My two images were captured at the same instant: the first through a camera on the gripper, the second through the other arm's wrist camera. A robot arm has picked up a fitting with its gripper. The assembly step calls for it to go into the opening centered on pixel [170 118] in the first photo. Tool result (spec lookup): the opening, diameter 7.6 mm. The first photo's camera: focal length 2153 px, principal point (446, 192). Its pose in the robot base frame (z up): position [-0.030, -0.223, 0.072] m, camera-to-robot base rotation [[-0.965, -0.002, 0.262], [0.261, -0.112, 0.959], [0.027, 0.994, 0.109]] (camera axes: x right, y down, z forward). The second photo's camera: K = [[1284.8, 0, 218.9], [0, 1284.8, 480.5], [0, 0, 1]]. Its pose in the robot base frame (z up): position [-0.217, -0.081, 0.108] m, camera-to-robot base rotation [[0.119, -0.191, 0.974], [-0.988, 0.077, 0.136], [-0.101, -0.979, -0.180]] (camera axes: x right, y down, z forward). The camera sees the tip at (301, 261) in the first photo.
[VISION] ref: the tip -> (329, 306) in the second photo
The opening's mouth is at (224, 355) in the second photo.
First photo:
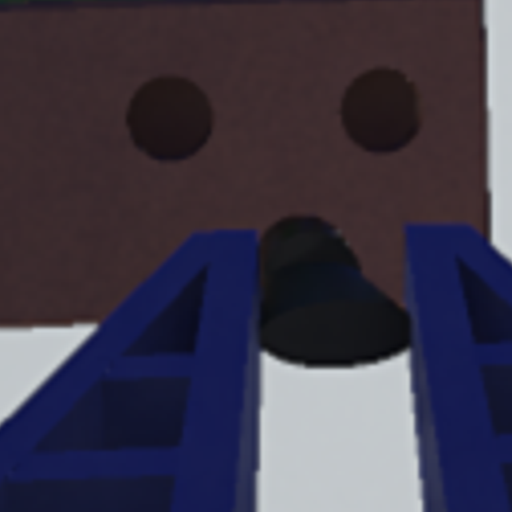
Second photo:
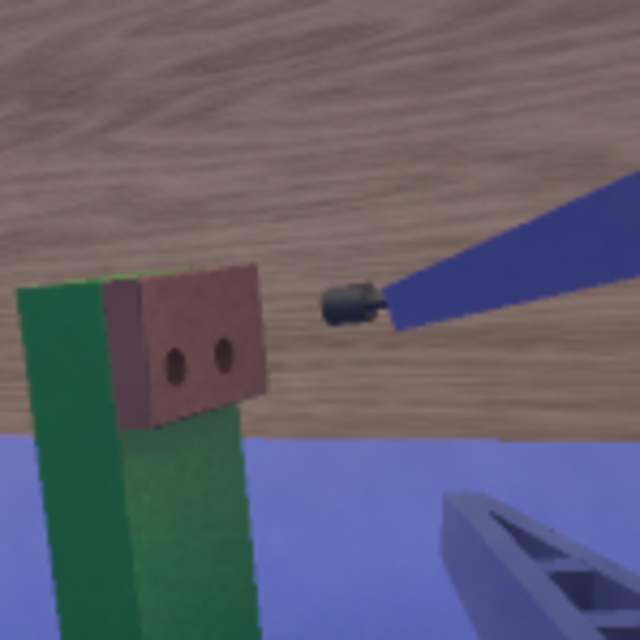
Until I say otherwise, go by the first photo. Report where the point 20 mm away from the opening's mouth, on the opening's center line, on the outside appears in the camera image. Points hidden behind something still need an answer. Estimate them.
(174, 137)
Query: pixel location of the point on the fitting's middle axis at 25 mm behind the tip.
(338, 331)
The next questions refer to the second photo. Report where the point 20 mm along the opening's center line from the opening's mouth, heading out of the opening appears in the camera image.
(312, 351)
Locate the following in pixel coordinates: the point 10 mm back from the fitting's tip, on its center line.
(378, 301)
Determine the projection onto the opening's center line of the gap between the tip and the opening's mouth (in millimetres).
28.8 mm
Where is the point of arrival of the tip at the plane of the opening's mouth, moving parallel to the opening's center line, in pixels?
(197, 316)
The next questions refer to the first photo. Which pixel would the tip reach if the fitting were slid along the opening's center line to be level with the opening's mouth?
(276, 217)
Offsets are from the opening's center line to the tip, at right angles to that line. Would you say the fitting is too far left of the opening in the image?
No
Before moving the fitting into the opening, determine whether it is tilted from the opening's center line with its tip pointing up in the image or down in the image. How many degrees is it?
Up, 2.5°
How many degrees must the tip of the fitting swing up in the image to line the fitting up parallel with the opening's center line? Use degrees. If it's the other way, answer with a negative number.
-2.5
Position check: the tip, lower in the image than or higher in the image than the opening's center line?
Lower
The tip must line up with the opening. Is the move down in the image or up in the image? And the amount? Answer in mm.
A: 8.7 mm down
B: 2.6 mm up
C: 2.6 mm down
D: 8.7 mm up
D
